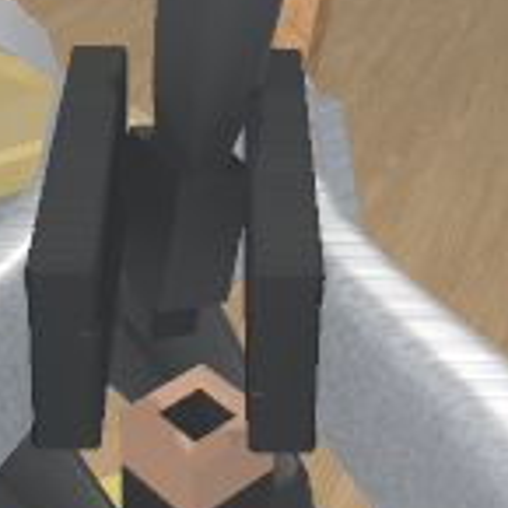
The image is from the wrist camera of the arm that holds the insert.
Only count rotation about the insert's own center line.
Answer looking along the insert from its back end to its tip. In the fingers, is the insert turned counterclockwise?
Yes

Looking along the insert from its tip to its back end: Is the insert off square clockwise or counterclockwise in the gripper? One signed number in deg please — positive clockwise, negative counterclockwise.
+29.5

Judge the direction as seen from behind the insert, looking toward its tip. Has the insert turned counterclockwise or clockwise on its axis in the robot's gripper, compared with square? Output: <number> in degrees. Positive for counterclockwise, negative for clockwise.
+29.5

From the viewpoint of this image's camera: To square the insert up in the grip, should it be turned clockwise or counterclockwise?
Clockwise
